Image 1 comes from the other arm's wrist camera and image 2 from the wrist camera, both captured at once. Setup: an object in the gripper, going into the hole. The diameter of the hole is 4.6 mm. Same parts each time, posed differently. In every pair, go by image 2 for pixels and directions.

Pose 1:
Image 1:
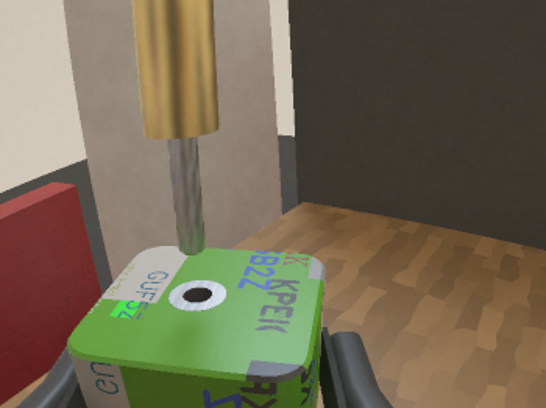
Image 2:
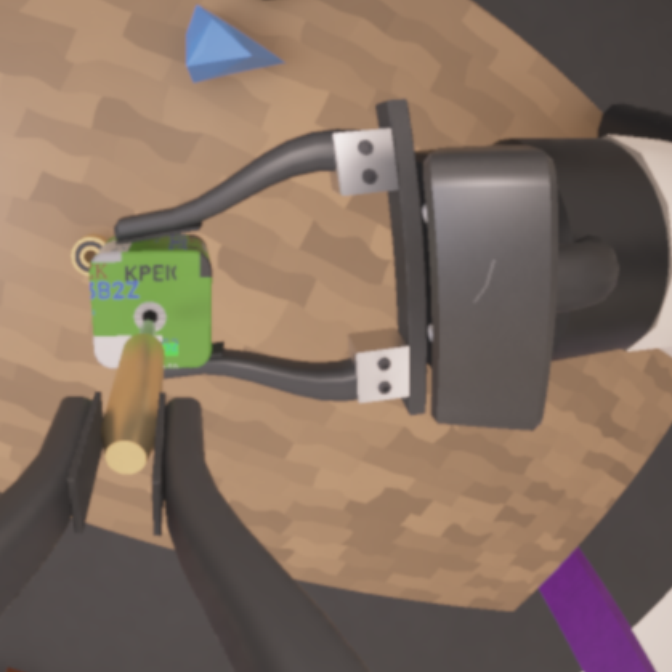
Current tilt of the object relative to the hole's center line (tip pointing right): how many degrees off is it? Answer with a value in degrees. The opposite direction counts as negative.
0
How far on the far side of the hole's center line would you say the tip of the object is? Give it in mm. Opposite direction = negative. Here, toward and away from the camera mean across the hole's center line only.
0.0
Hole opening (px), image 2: (150, 317)
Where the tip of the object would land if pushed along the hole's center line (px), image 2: (150, 317)
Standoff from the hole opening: 7.5 mm

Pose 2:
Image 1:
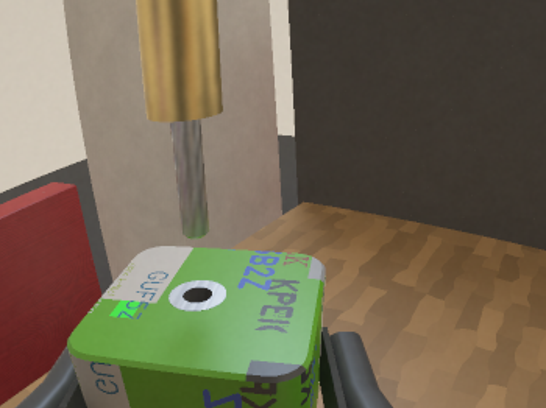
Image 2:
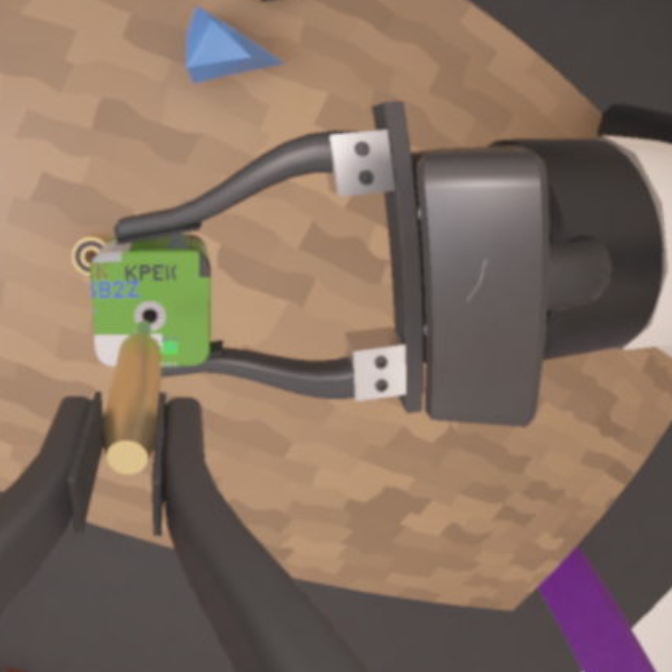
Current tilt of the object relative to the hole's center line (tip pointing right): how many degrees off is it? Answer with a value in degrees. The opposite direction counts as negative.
-1
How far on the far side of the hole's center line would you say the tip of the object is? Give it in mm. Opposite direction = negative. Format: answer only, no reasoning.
-0.2
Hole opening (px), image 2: (150, 316)
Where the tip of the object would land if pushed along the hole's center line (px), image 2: (146, 314)
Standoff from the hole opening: 9.7 mm

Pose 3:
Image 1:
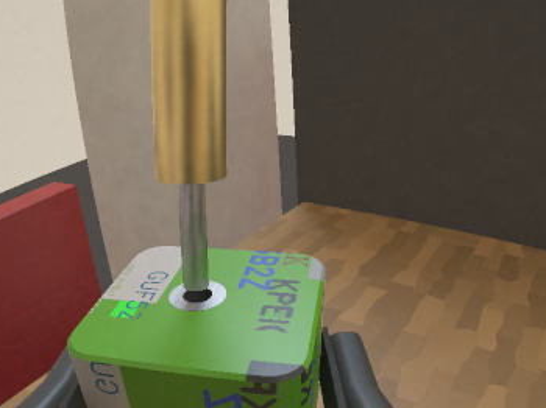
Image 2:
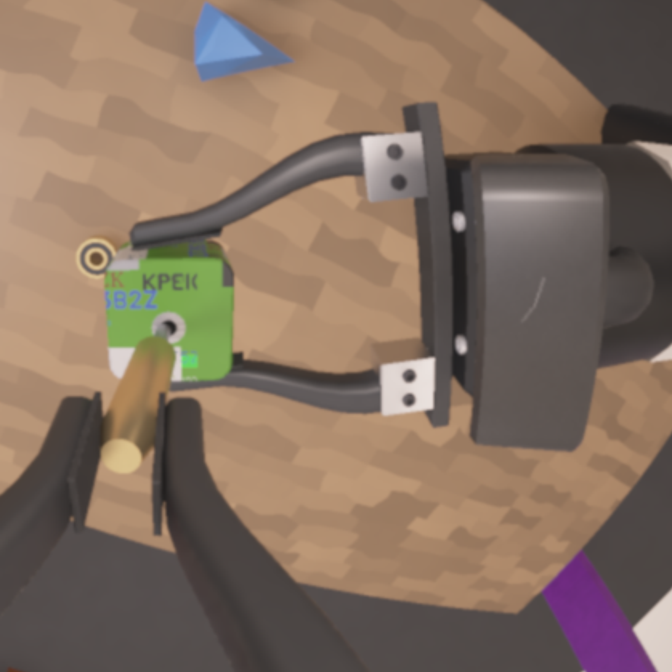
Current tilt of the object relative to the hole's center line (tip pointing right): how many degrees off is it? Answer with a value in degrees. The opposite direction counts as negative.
5
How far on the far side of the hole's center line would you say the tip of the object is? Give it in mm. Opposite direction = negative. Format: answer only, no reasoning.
0.7
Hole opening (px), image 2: (168, 328)
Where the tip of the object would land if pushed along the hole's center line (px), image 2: (163, 330)
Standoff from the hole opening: 0.3 mm
